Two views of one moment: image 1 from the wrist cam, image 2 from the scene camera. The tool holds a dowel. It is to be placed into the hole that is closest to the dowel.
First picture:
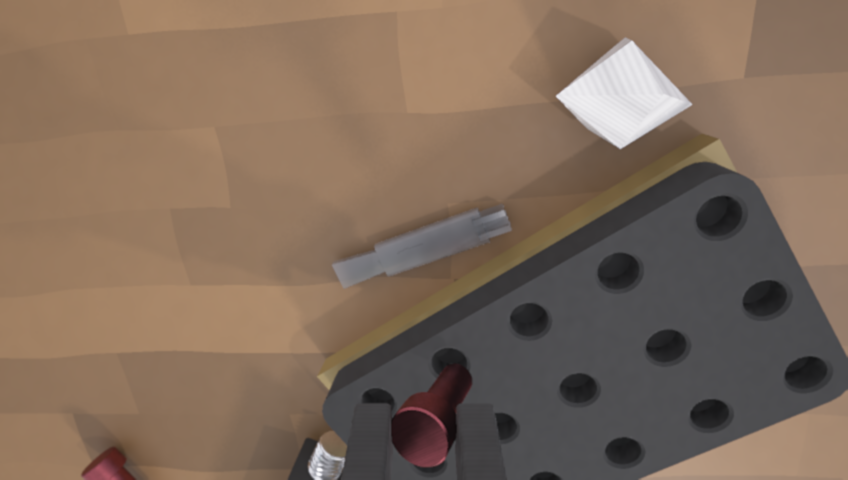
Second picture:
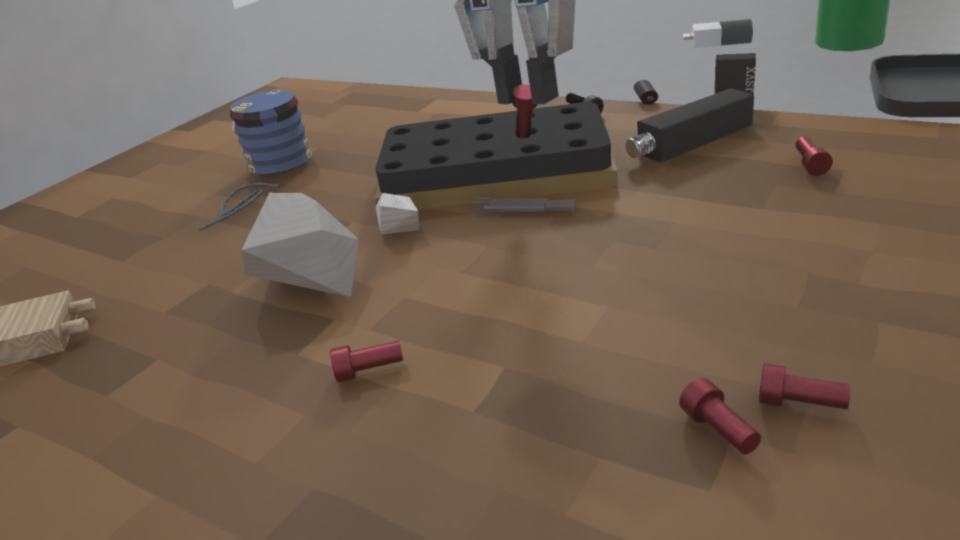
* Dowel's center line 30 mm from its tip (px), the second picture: (525, 98)
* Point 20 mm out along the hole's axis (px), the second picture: (528, 122)
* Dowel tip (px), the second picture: (522, 133)
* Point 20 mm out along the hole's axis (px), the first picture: (446, 400)
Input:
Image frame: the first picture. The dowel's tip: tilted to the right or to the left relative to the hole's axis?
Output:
Right
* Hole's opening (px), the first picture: (449, 365)
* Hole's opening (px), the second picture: (530, 148)
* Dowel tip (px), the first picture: (457, 378)
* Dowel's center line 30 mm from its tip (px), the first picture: (425, 426)
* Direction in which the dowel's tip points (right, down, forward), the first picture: [0.36, -0.19, 0.91]
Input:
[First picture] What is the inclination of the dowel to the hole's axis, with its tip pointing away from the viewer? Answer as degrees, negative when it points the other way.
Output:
8
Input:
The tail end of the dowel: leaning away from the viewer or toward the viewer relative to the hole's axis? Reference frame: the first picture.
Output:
Toward
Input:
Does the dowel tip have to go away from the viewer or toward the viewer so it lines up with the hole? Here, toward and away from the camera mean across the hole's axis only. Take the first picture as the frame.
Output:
Away
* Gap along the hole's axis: 12.2 mm
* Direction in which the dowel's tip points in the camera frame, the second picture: [-0.01, 0.67, 0.74]
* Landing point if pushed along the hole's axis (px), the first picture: (458, 358)
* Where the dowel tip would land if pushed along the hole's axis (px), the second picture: (524, 149)
